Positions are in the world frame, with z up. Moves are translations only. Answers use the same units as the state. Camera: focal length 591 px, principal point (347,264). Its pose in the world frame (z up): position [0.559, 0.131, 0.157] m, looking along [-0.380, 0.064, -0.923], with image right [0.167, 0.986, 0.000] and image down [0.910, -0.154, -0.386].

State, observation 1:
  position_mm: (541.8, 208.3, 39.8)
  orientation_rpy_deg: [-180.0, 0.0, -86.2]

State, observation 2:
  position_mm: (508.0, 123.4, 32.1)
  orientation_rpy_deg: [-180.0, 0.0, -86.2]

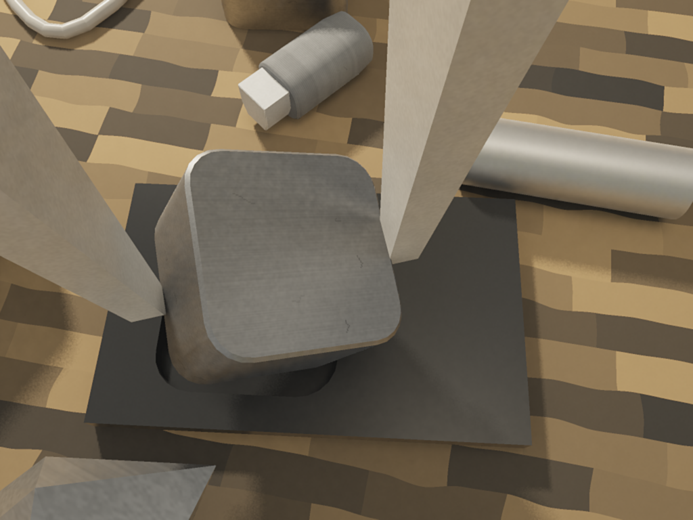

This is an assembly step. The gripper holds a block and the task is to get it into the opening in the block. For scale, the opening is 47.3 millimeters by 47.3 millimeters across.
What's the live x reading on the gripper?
508.0 mm
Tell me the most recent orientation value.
[-180.0, 0.0, -86.2]
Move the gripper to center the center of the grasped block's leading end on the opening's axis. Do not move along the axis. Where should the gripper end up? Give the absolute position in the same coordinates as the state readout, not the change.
(507.4, 121.8, 32.1)
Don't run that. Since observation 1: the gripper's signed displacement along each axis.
(-33.8, -84.9, -7.7)
